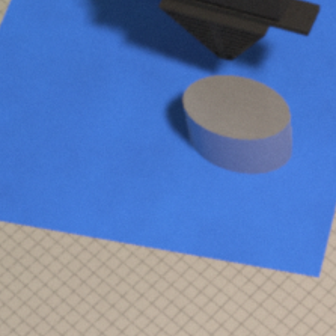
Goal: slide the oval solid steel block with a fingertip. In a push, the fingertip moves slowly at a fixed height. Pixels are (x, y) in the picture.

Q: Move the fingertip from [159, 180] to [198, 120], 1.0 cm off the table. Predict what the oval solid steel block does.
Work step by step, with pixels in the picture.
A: In the picture, it goes mostly up.
The center of mass is at [238, 124]. Projected to the push's height, it's at [239, 133].
The push's line passes left of the center of mass.
Pushing up, left of the center of mass, turns it clockwise.
Answer: It slides, and turns clockwise by about 40° (seen from above).
